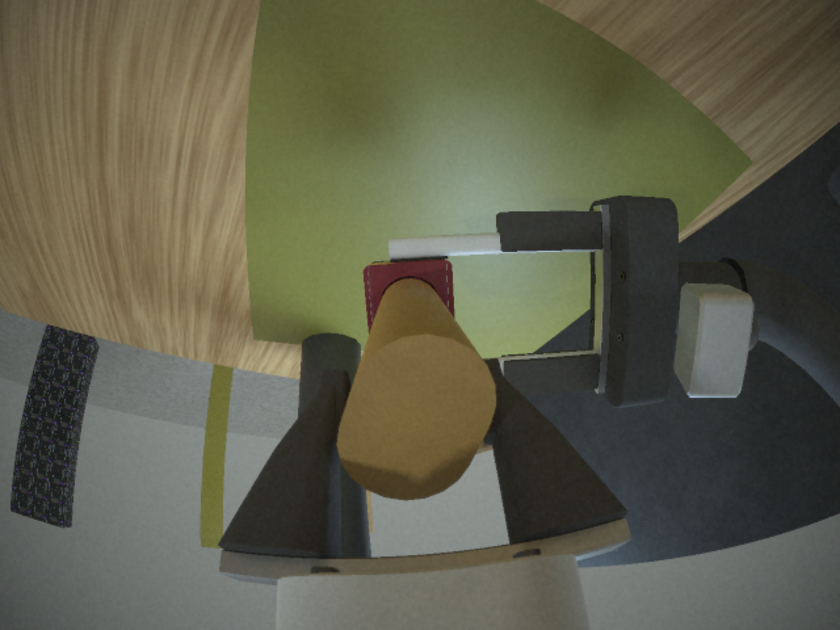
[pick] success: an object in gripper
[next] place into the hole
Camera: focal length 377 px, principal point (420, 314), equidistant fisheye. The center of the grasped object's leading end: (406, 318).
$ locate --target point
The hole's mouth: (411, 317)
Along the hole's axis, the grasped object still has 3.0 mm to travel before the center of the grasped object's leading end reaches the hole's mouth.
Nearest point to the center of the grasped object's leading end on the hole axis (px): (411, 318)
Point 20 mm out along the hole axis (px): (412, 325)

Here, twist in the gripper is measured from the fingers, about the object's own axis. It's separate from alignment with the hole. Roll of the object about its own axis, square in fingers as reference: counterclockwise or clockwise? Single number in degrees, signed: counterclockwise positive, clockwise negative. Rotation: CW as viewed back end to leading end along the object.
-25
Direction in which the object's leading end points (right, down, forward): [-0.05, -0.19, 0.98]

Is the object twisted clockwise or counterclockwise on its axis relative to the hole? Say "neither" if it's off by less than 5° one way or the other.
Clockwise

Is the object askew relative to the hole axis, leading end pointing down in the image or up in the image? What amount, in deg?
0°

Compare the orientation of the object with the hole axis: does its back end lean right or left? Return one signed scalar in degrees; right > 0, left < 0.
0
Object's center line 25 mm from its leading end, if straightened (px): (407, 329)
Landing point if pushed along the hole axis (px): (406, 317)
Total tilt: 0°
